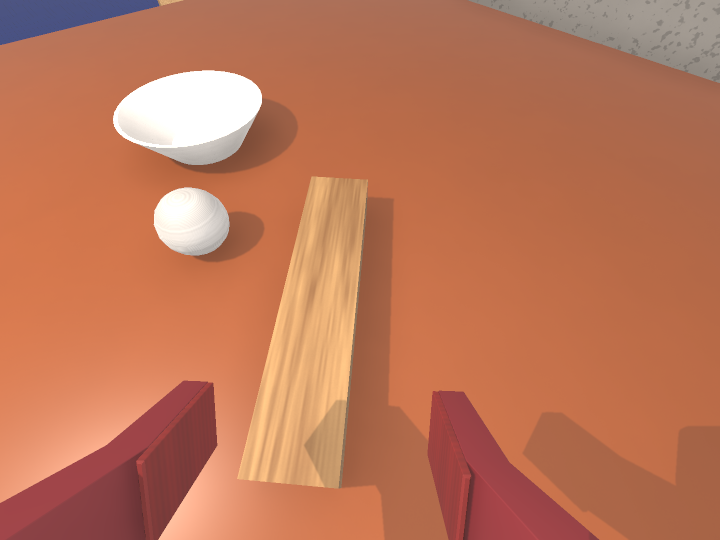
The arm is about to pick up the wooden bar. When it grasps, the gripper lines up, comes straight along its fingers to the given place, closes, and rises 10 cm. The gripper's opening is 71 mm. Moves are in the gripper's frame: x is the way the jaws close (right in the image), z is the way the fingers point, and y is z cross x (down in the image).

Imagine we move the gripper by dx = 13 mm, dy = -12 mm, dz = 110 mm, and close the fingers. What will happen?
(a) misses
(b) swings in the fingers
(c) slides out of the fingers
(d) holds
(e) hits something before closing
e

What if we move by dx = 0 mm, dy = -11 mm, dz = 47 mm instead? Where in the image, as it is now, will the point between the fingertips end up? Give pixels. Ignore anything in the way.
(337, 333)
